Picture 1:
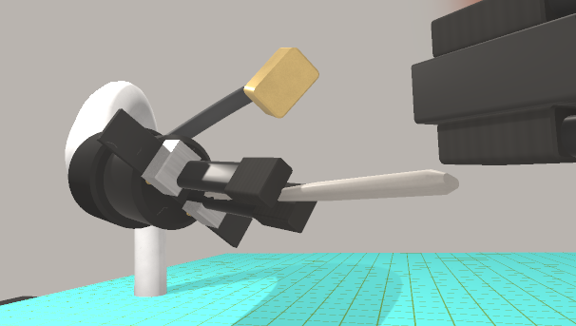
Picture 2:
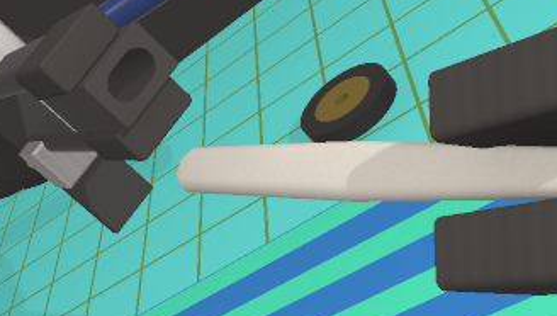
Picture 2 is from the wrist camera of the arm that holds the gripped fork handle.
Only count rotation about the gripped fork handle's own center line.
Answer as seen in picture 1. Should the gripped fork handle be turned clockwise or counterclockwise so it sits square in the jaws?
Clockwise
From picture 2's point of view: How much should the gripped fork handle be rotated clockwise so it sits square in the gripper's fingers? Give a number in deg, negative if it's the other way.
-12
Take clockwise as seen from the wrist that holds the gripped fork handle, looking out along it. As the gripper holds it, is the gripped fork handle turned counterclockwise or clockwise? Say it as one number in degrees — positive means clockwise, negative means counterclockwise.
12
